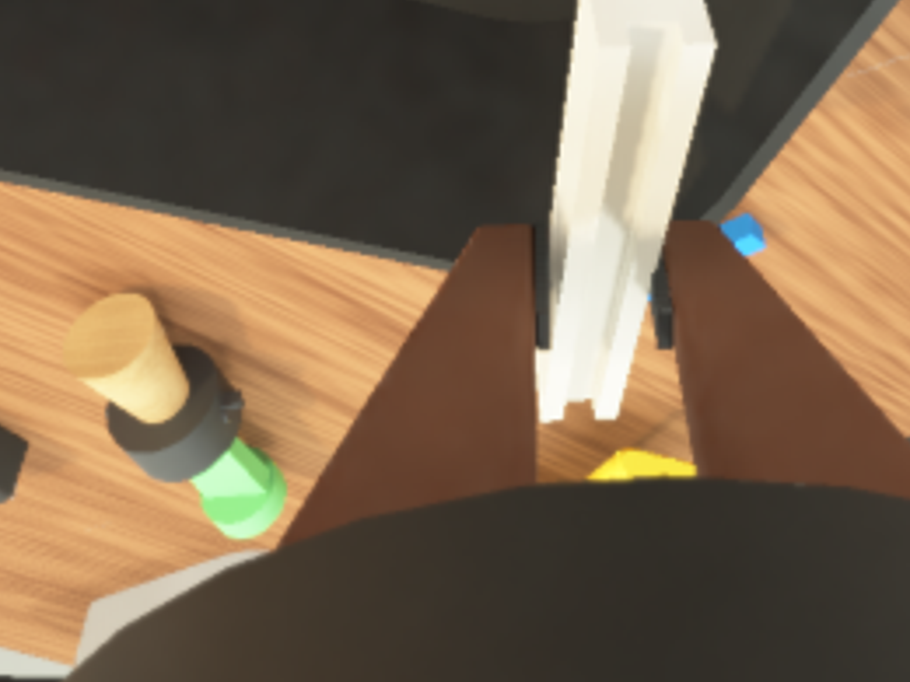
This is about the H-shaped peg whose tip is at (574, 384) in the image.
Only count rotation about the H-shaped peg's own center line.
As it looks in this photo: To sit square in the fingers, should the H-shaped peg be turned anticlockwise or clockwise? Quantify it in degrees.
Clockwise, 5 degrees

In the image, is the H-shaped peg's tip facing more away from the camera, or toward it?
Away

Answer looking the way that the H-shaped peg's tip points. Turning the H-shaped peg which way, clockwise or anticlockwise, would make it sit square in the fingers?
Clockwise
